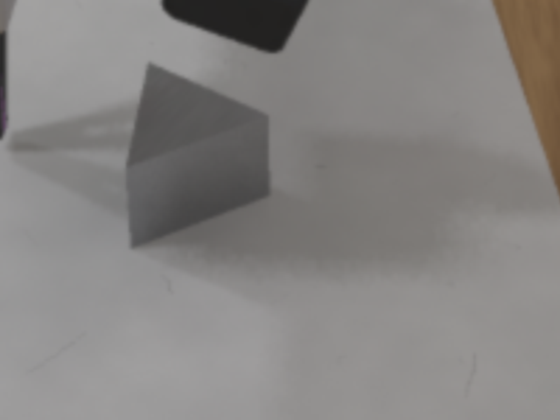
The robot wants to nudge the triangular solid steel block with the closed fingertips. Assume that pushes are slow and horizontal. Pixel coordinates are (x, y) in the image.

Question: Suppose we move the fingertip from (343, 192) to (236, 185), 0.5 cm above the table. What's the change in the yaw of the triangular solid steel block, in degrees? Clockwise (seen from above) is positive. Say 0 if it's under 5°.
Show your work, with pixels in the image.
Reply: In the image, it goes mostly left.
The center of mass is at (182, 155). Projected to the push's height, it's at (184, 183).
The push's line passes through the center of mass.
Pushing left, through the center of mass, slides it with almost no turn.
Answer: 0
